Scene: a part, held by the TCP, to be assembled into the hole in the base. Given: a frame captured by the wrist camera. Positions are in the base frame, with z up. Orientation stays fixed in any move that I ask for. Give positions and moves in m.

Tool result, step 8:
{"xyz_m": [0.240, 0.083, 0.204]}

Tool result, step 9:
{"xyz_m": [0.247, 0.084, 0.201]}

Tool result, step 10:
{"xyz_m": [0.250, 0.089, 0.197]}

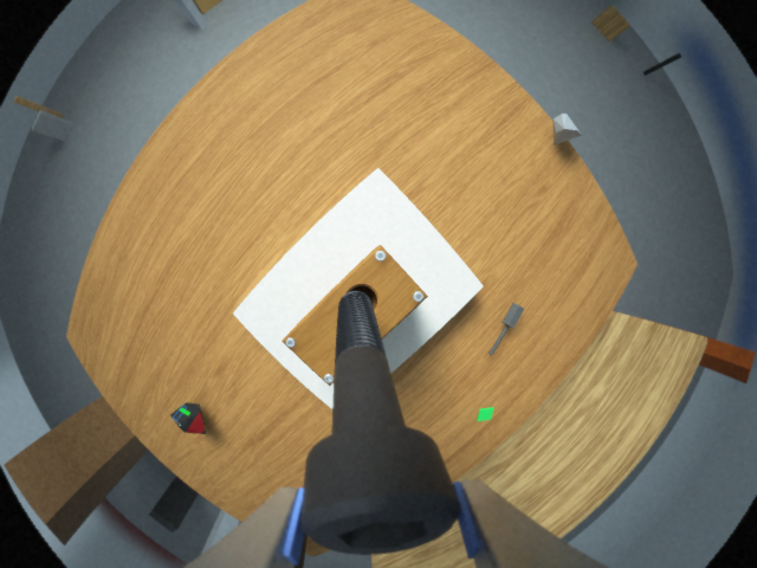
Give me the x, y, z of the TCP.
[0.250, 0.089, 0.197]
